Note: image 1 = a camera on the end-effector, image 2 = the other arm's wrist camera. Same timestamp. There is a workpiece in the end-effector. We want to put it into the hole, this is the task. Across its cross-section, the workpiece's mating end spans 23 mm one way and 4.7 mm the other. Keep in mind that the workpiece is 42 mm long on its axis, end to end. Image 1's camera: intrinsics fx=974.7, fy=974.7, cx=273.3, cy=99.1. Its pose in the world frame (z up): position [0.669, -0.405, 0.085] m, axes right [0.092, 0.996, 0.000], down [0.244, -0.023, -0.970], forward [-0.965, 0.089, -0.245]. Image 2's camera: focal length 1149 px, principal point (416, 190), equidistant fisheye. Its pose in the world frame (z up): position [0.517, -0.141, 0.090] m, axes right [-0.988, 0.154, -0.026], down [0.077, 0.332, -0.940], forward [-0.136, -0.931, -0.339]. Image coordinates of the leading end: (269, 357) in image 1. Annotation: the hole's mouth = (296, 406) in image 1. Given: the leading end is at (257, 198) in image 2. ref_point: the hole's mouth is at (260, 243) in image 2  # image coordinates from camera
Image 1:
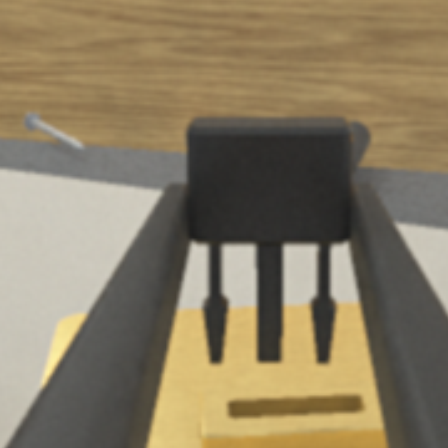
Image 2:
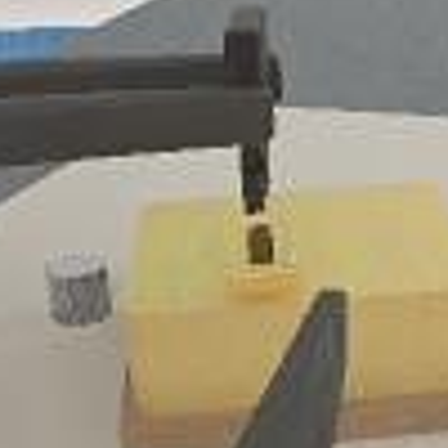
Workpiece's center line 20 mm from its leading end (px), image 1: (269, 250)
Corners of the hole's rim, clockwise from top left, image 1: (226, 400), (361, 393), (367, 412), (228, 419)
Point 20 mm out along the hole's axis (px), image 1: (296, 301)
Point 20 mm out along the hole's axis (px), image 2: (253, 161)
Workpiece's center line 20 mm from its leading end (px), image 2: (251, 114)
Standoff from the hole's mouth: 9.5 mm
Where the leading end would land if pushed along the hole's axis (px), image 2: (260, 236)
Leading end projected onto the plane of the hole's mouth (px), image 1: (269, 406)

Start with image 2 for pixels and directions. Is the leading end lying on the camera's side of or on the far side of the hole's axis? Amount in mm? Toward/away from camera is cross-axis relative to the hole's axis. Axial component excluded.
4.6 mm to the far side

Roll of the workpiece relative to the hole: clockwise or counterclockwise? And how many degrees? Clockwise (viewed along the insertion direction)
5 deg clockwise
